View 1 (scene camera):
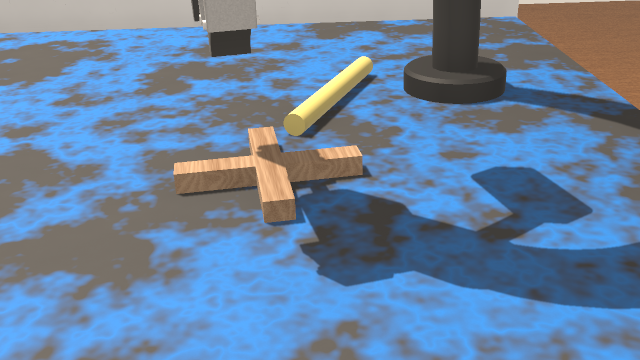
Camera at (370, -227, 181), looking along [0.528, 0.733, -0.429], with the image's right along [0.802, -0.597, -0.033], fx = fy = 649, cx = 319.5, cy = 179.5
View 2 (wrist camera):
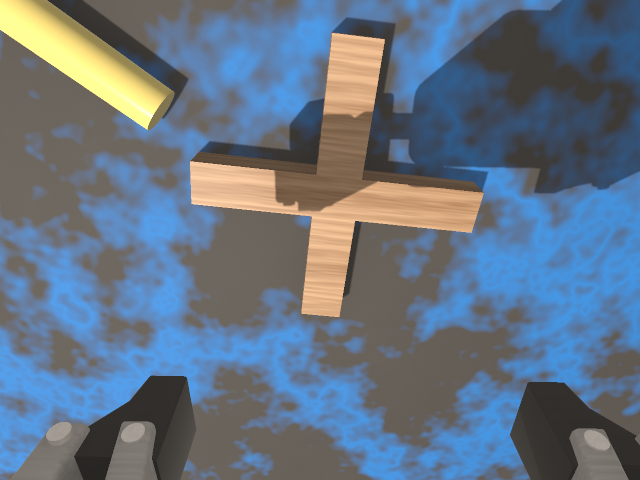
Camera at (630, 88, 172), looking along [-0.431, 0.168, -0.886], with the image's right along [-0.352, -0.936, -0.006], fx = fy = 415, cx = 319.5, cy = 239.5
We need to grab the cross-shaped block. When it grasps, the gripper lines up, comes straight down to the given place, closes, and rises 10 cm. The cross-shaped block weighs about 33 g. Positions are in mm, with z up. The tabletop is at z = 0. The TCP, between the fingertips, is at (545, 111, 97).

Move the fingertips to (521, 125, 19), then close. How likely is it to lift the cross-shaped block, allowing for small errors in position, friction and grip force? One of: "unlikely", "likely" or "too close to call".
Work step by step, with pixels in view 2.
Open fingertips: (238, 308) and (422, 311)
Their height above the table: 19 mm
Way in: clear.
Between the pads: nothing. They close 6 mm short of it.
Answer: unlikely

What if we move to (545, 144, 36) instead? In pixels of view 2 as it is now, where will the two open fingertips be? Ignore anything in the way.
(161, 299) and (370, 303)

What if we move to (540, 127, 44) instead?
(202, 309) and (420, 313)
